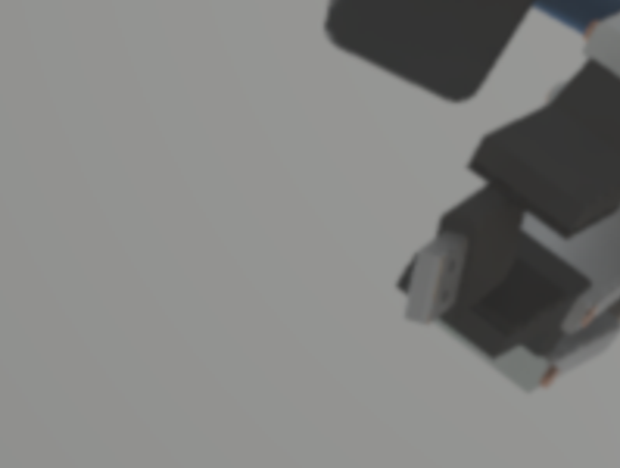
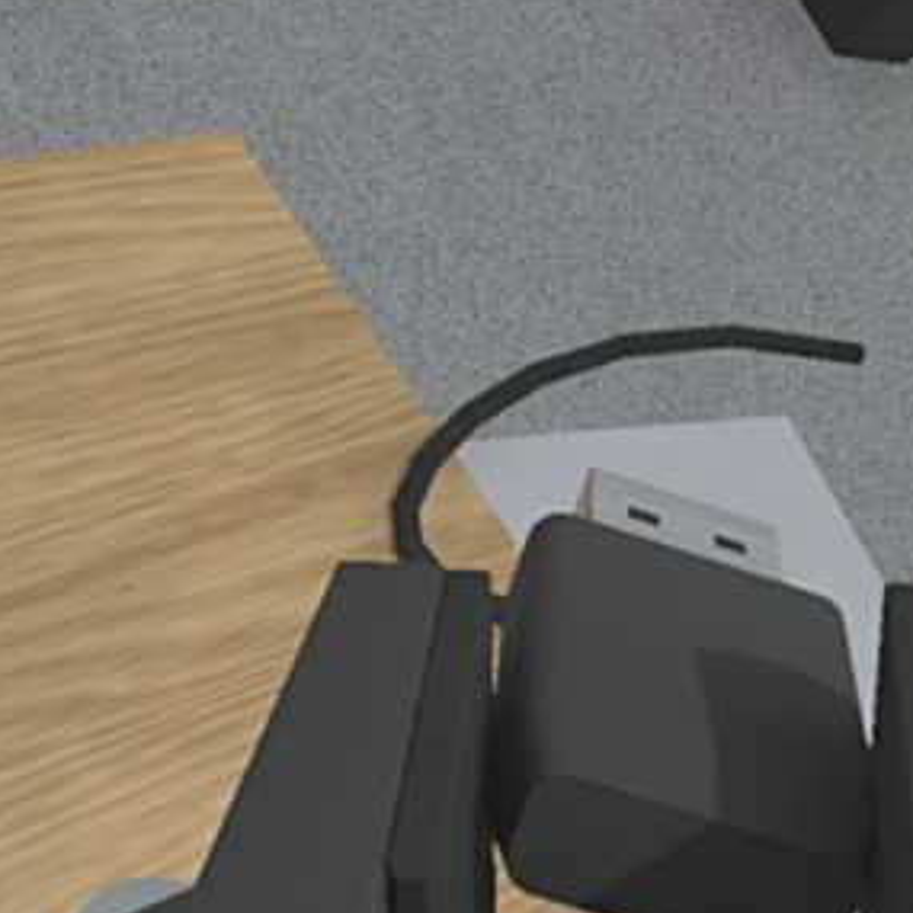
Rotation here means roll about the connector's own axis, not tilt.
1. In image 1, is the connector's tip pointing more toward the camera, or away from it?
Toward

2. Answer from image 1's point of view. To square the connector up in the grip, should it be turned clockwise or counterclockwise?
Clockwise

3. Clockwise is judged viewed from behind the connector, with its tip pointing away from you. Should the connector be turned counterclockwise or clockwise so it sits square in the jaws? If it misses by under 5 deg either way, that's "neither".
Counterclockwise

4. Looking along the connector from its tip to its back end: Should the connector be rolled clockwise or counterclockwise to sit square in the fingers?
Clockwise
